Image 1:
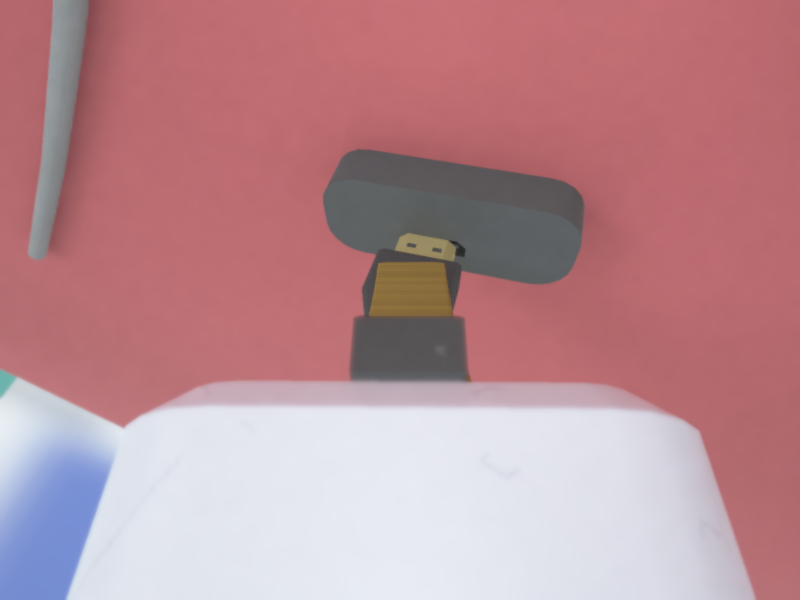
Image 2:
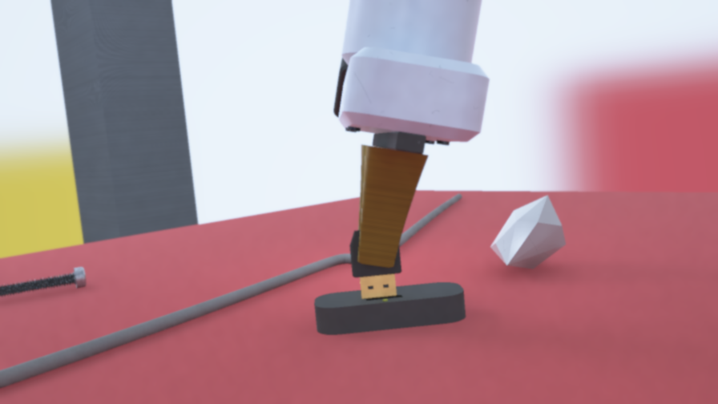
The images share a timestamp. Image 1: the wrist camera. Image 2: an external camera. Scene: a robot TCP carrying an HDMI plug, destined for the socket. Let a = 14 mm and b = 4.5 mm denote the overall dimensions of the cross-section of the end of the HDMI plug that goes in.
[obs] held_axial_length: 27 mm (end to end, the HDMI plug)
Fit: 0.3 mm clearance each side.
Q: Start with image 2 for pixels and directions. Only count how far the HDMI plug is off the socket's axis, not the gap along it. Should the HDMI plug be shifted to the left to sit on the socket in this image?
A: No

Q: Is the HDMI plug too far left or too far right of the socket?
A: left

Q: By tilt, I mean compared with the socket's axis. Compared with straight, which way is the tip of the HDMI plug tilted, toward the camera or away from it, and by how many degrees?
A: Toward the camera, 6°

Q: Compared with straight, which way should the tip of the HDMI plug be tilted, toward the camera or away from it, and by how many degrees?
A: Away from the camera, 6°
